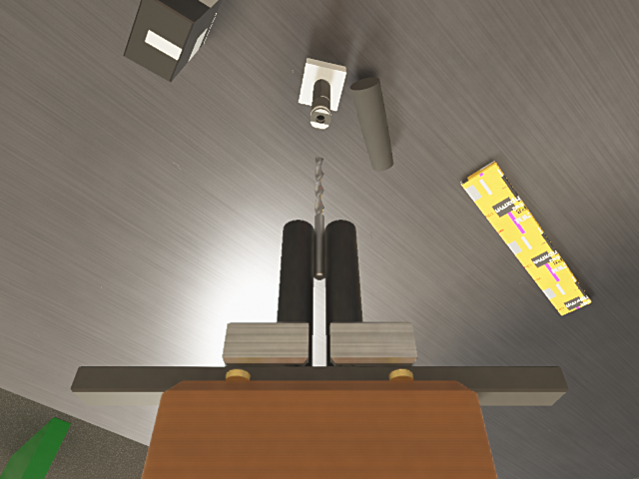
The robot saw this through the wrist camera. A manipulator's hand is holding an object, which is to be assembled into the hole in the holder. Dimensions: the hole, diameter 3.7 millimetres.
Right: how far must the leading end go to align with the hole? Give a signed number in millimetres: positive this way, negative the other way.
-0.2

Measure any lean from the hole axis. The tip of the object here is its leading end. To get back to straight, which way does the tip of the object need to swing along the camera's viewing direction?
Away from the camera

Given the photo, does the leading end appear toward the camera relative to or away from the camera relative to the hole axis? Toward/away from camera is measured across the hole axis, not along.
away

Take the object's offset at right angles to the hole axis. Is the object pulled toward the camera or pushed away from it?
pushed
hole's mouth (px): [320, 119]
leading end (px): [319, 158]
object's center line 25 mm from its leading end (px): [319, 209]
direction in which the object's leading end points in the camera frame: [0.00, -0.76, 0.66]

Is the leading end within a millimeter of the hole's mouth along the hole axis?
no
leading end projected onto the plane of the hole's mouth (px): [320, 127]
